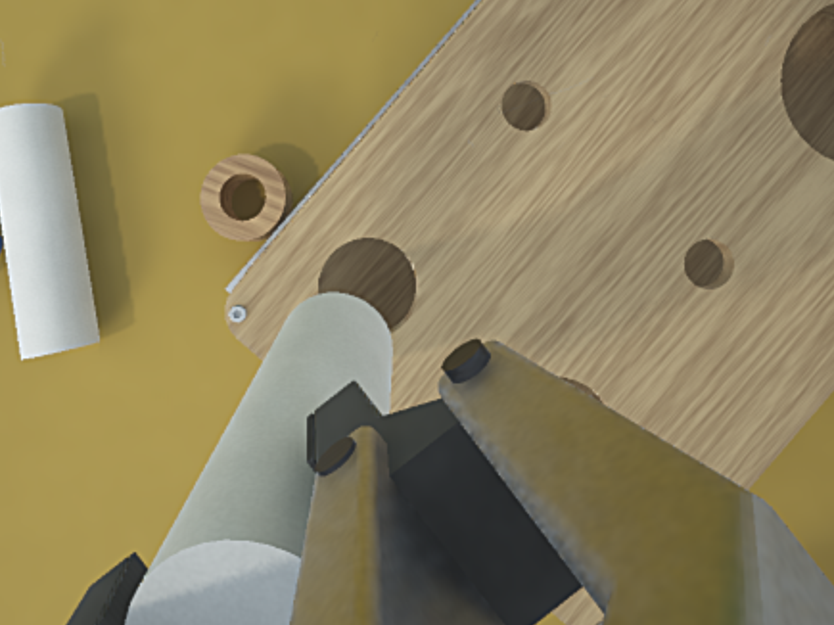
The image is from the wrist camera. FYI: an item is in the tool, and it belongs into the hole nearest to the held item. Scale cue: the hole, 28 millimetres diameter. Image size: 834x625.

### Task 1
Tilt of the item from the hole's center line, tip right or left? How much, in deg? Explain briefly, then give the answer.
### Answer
Tip at (335, 347)
50 mm back along its center line: (304, 456)
If it were straight, that would be at (348, 421)
The difference has a component of 43.7 px left
At about 5.97 px/mm, that's 43.7 / 5.97 = 7.3 mm
Its back end leans asin(7.3 / 50) = 8° that way, so its tip points right
Answer: 8° right
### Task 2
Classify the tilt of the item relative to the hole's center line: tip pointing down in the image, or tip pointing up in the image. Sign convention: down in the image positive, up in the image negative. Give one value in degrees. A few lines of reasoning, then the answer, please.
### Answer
Tip at (335, 347)
50 mm back along its center line: (304, 456)
If it were straight, that would be at (348, 421)
The difference has a component of 37.8 px down in the image
At about 5.98 px/mm, that's 37.8 / 5.98 = 6.3 mm
Its back end leans asin(6.3 / 50) = 7° that way, so its tip points up in the image
Answer: -7
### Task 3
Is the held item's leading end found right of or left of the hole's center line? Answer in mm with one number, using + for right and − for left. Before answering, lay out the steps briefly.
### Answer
Tip at (335, 347), hole at (368, 288)
Gap along the axis ≈ 22.0 mm
Pushed straight in, it lands at (332, 328)
Its miss has a component of 36.1 px left
Scale that way ≈ 3.62 px/mm
Offset = 36.1 / 3.62 = 10.0 mm
Answer: -10.0
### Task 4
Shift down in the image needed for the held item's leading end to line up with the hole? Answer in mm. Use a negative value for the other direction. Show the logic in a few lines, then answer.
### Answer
Tip at (335, 347), hole at (368, 288)
Gap along the axis ≈ 22.0 mm
Pushed straight in, it lands at (332, 328)
Its miss has a component of 39.8 px down in the image
Scale that way ≈ 3.62 px/mm
Offset = 39.8 / 3.62 = 11.0 mm
Answer: -11.0
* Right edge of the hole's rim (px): (418, 288)
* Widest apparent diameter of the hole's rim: 101 px
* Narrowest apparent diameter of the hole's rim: 100 px
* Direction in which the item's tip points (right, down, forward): [0.14, -0.12, 0.98]
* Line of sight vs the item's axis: 22°
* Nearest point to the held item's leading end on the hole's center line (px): (376, 302)
